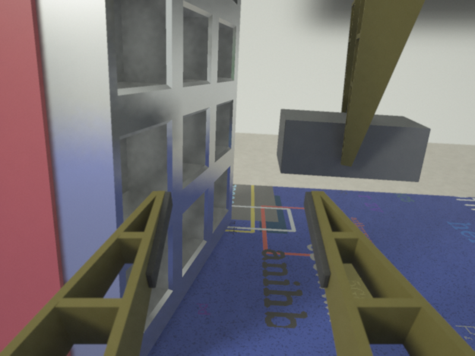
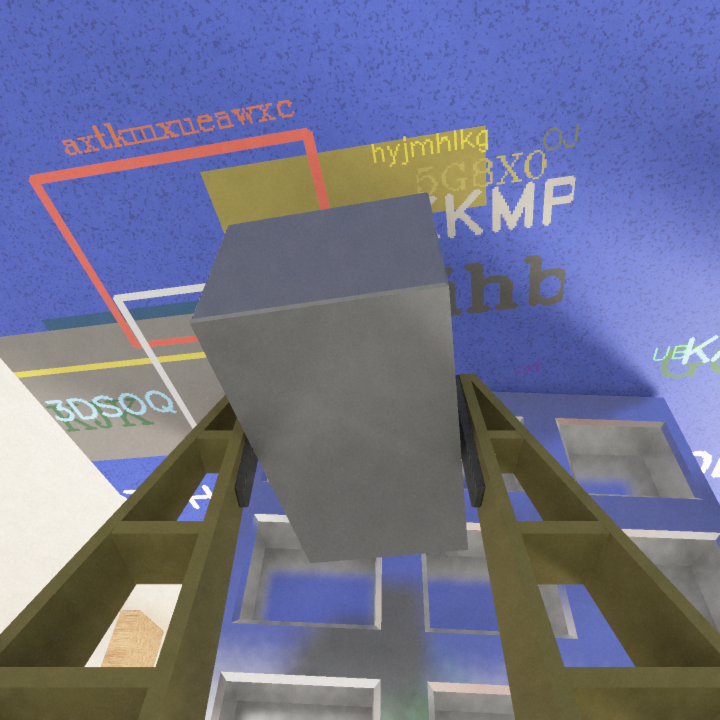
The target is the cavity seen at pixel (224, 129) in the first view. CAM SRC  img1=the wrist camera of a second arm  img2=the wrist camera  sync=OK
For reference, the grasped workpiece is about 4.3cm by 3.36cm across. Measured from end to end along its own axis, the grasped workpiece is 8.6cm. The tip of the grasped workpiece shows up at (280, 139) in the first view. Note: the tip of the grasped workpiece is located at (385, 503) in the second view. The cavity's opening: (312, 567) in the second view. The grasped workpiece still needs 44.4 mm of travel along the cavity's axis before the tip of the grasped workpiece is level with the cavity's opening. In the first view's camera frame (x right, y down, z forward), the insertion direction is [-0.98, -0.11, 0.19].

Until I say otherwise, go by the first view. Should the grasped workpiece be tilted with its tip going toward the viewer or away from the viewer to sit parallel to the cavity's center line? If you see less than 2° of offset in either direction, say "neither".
away

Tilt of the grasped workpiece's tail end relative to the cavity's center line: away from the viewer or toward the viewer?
away

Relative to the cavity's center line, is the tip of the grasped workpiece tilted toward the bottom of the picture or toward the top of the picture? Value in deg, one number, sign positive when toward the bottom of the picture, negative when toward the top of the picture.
1

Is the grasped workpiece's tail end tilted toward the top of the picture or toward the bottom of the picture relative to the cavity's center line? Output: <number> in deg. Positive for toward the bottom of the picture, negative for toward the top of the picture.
-1
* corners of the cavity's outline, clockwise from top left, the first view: (217, 107), (232, 102), (230, 146), (215, 159)
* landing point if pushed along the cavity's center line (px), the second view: (380, 571)
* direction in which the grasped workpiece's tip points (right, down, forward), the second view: [0.17, 0.73, 0.66]
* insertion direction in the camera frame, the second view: [-0.01, 0.73, 0.68]

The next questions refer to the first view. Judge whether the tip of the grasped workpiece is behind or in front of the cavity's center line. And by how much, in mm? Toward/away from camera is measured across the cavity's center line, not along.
in front, 23.9 mm

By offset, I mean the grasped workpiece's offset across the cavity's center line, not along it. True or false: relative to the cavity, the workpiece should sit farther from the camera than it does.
True
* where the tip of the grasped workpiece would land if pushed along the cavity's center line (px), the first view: (215, 133)
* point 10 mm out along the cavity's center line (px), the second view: (310, 553)
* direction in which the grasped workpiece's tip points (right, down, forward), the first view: [-1.00, -0.06, 0.02]
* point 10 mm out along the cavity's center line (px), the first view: (237, 130)

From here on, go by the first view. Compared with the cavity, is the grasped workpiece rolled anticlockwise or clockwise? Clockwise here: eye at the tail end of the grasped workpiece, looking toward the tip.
anticlockwise

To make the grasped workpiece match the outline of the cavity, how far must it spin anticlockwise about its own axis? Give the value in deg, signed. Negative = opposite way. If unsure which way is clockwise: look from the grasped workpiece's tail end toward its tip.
-2
